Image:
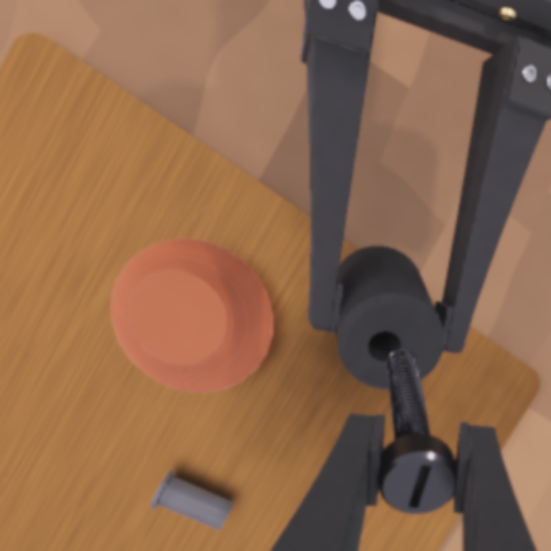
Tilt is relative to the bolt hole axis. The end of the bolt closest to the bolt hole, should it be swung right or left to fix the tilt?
It should be swung left.

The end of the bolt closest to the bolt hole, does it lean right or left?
It leans right.

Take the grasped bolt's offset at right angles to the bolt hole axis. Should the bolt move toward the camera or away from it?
toward

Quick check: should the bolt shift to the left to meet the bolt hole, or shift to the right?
It should shift to the left.

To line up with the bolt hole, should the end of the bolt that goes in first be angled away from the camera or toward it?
toward

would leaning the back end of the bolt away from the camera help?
yes
